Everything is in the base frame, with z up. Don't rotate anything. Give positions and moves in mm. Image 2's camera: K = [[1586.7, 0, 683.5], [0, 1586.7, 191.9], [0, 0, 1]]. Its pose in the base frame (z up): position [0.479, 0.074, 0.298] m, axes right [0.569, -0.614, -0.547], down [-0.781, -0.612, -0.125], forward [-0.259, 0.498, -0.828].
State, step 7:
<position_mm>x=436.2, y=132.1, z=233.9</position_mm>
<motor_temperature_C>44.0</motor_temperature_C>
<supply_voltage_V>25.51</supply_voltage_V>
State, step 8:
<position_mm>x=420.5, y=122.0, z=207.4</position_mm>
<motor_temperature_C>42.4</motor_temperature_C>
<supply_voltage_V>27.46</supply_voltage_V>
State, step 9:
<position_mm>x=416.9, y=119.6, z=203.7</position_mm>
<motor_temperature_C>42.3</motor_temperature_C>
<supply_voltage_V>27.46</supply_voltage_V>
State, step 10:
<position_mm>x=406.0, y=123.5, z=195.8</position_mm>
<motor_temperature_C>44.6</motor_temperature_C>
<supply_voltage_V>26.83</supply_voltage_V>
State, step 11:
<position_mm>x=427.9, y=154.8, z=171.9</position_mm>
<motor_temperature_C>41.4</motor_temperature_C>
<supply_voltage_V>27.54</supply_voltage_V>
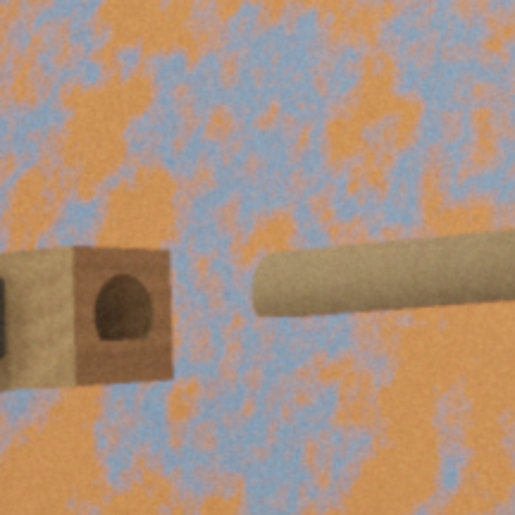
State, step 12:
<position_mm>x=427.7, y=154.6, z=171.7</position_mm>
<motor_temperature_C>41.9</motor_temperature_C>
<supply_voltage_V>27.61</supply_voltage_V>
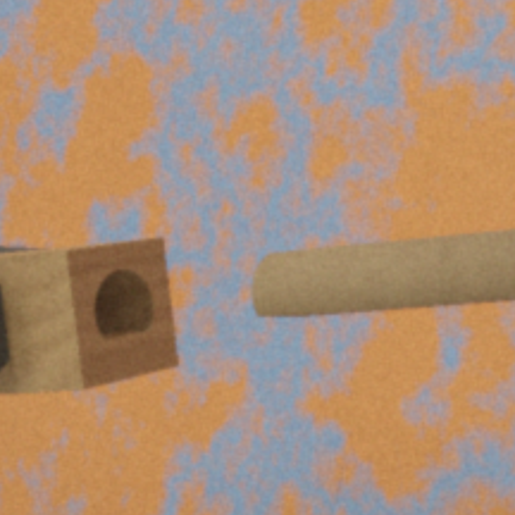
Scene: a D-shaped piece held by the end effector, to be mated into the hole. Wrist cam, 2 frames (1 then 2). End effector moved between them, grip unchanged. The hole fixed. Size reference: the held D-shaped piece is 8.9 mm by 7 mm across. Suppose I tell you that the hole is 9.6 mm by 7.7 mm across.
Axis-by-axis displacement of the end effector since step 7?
x=-8.5, y=22.5, z=-62.2

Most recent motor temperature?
41.9 C

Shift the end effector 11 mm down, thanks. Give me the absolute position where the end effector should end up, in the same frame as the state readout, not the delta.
x=427.7, y=154.6, z=160.7
